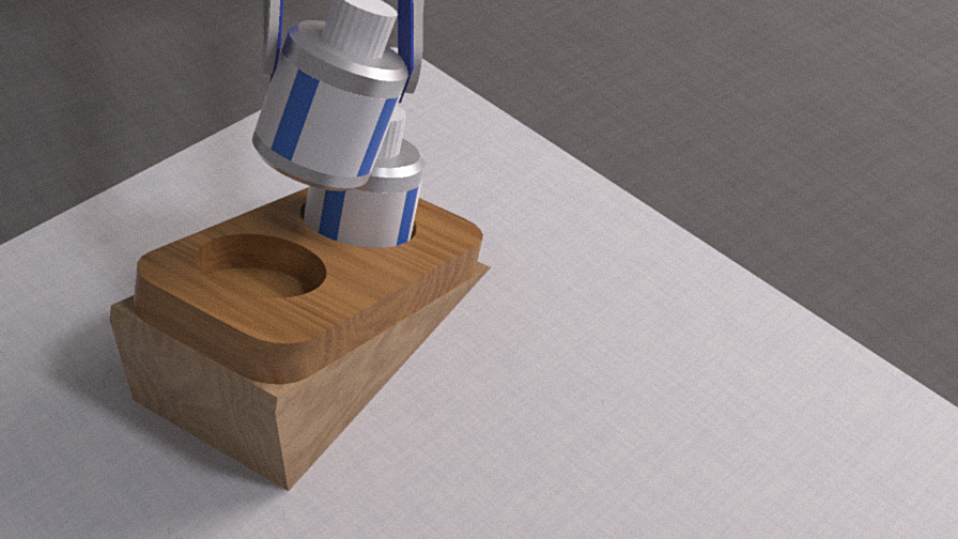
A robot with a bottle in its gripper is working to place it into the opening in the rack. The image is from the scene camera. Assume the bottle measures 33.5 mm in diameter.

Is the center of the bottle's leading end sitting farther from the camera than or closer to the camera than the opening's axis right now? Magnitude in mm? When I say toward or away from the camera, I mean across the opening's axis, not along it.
7.1 mm farther
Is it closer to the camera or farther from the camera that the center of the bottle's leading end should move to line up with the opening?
Closer
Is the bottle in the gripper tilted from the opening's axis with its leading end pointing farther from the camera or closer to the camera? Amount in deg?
1.4° closer
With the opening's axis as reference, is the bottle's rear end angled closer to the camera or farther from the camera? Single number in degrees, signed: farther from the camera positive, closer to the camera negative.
+1.4
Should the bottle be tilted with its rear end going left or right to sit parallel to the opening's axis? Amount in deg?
10.1° left
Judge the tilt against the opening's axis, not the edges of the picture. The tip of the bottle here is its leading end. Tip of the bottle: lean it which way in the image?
Right
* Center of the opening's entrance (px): (261, 264)
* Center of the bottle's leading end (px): (308, 163)
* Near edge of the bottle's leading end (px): (306, 184)
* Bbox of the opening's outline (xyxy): [195, 233, 326, 298]
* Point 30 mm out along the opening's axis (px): (276, 167)
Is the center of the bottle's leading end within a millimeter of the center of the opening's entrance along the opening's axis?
No
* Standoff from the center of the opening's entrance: 29.5 mm
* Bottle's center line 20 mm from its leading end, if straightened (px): (319, 95)
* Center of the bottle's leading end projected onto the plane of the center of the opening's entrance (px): (294, 257)
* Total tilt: 10.2°
